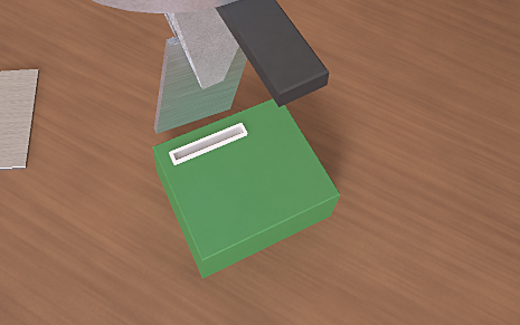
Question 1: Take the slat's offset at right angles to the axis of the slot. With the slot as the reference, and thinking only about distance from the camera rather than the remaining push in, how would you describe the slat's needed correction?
Further from the camera
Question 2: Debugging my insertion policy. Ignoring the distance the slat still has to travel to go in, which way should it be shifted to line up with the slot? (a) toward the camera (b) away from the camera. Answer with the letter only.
b
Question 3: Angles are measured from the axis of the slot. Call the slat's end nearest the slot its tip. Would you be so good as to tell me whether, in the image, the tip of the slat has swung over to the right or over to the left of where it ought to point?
It has swung 8° over to the left.
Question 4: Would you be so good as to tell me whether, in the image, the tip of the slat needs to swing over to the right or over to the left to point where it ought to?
It needs to swing 8° over to the right.
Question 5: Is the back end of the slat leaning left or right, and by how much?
Right, 8°
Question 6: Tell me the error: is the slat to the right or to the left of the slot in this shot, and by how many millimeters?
To the left, 7 millimeters
